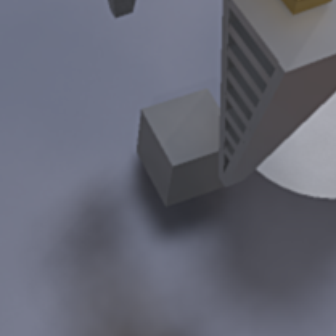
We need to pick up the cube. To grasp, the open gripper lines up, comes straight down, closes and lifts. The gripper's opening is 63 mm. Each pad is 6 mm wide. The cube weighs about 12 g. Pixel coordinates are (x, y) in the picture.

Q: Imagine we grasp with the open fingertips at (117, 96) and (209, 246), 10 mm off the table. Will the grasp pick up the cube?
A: Yes
